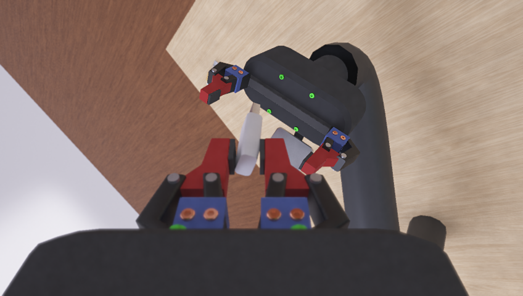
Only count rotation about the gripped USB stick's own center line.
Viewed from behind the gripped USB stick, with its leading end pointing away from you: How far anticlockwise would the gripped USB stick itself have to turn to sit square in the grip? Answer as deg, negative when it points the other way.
19
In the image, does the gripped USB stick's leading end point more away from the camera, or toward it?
away
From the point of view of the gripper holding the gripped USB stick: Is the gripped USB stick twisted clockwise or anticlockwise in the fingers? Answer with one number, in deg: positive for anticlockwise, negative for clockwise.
-19
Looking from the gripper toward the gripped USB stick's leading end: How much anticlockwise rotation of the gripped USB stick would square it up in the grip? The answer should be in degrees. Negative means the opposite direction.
19
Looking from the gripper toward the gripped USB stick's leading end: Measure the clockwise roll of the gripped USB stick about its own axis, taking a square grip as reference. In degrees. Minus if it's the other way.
19
